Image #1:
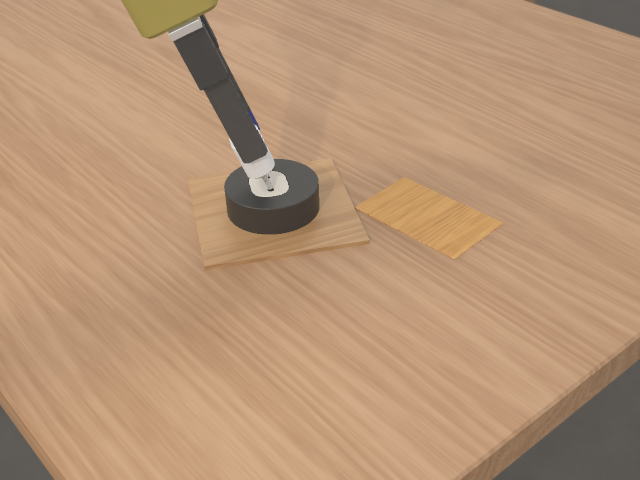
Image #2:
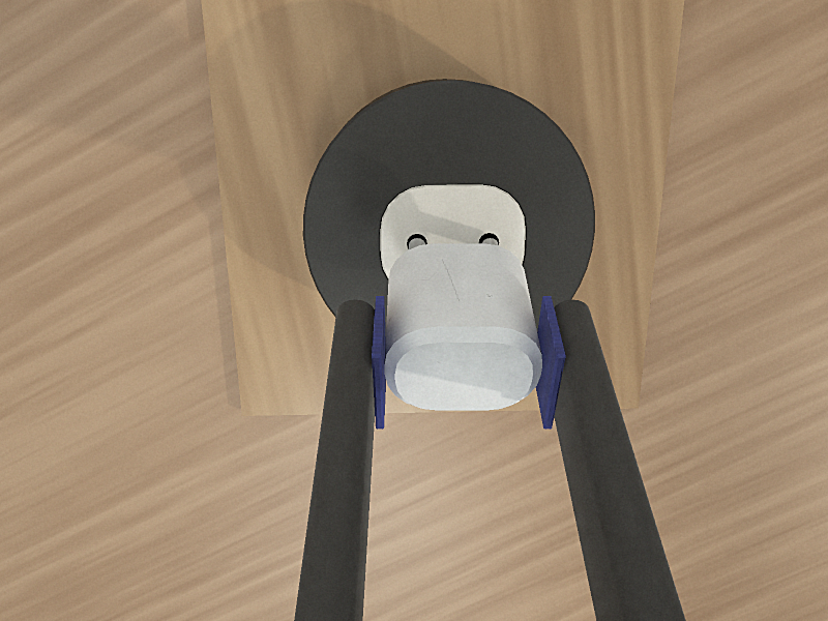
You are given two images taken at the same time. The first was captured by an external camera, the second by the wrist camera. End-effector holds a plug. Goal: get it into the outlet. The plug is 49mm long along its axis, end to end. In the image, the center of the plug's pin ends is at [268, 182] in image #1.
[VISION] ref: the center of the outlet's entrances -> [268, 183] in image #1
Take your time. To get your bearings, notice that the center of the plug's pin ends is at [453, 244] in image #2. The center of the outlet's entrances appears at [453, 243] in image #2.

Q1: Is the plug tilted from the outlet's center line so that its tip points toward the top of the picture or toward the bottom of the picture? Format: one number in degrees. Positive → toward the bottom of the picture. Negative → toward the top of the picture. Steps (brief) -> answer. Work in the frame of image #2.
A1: Tip at [453, 244]
30 mm back along its center line: [459, 317]
If it were straight, that would be at [464, 276]
The difference has a component of 43.5 px toward the bottom of the picture
At about 4.22 px/mm, that's 43.5 / 4.22 = 10.3 mm
Its back end leans asin(10.3 / 30) = 20° that way, so its tip points toward the top of the picture
Answer: -20

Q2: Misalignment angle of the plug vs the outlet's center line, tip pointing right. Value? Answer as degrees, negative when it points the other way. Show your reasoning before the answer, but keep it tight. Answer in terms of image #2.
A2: Tip at [453, 244]
30 mm back along its center line: [459, 317]
If it were straight, that would be at [464, 276]
The difference has a component of 3.8 px left
At about 4.43 px/mm, that's 3.8 / 4.43 = 0.9 mm
Its back end leans asin(0.9 / 30) = 2° that way, so its tip points right
Answer: 2
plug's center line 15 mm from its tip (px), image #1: [261, 168]
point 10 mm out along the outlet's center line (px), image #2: [456, 252]
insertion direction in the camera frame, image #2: [-0.03, -0.33, 0.94]
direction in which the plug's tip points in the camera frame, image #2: [0.00, -0.63, 0.77]
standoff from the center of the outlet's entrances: 1.0 mm
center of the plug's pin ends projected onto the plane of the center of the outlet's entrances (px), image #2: [453, 243]
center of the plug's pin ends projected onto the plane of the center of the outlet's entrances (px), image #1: [268, 183]
